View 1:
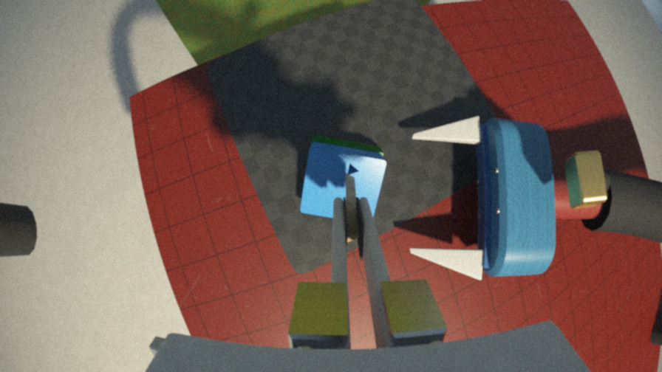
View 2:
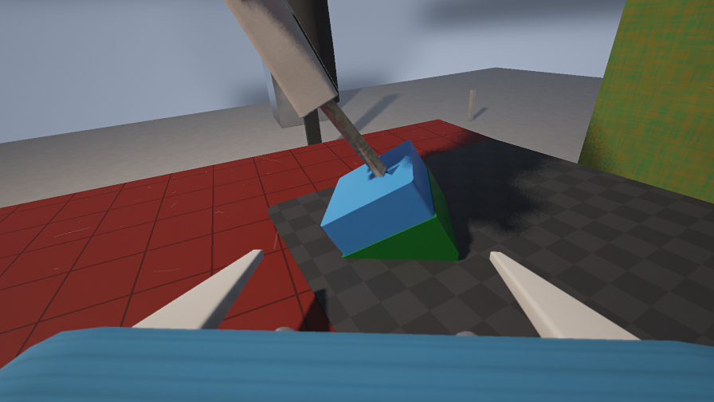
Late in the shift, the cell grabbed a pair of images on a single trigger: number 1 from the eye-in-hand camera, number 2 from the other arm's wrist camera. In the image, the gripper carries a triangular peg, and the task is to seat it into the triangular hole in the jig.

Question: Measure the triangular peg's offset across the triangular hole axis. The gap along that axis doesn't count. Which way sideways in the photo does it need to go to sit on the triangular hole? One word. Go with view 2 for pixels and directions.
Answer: right
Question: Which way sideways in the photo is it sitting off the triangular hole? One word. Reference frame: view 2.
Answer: left
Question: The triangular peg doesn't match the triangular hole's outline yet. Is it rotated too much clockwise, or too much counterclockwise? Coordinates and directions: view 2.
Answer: It's rotated too much counterclockwise.
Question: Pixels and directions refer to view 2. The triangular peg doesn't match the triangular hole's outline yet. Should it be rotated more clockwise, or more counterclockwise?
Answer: It should be rotated more clockwise.
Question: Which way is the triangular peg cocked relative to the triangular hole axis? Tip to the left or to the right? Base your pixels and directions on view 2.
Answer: Right
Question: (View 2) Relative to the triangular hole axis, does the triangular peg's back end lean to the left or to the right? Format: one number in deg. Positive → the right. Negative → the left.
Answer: -5
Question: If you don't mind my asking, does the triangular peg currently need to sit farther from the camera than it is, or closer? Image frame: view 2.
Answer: closer
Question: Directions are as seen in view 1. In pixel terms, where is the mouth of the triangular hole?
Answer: (352, 169)
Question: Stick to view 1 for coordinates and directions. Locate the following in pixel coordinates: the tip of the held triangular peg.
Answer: (348, 177)
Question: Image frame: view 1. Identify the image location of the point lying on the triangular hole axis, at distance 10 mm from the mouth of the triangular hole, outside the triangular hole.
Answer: (352, 173)
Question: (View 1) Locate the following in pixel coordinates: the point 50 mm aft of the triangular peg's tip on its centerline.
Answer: (349, 209)
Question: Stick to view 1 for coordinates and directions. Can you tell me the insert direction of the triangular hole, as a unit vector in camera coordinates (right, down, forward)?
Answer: [0.03, -0.33, 0.94]
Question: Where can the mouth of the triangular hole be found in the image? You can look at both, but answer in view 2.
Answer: (392, 170)
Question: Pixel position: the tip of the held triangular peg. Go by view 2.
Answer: (381, 173)
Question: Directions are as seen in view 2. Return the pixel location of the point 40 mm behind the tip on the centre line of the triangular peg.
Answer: (337, 117)
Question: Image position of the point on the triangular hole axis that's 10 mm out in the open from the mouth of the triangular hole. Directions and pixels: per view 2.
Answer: (383, 156)
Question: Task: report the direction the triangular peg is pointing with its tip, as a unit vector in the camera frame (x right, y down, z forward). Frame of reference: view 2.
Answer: [0.62, 0.71, 0.33]
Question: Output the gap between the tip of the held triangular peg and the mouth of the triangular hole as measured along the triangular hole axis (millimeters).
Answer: 0.6 mm
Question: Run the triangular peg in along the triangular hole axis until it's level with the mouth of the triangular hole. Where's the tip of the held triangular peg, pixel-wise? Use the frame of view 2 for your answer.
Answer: (382, 174)
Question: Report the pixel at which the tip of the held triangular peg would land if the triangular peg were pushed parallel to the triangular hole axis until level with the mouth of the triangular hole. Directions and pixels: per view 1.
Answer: (348, 177)
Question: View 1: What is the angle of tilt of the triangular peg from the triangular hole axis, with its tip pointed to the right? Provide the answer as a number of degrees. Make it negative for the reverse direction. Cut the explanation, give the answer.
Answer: 1
